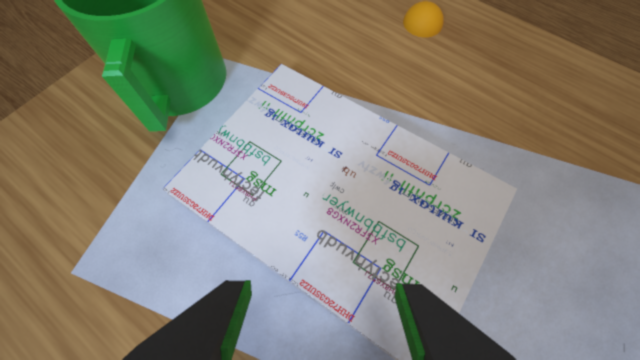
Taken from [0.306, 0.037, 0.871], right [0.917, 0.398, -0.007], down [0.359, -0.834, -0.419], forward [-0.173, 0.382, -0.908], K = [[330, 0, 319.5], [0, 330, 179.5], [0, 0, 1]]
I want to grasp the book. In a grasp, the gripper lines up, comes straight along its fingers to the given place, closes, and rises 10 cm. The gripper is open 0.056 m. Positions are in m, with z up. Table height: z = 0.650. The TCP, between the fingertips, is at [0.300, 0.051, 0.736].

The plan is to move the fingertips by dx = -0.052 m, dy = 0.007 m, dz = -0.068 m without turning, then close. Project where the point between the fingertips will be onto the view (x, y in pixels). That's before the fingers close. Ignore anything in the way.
[249, 255]

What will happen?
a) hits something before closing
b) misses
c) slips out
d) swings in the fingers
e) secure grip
a
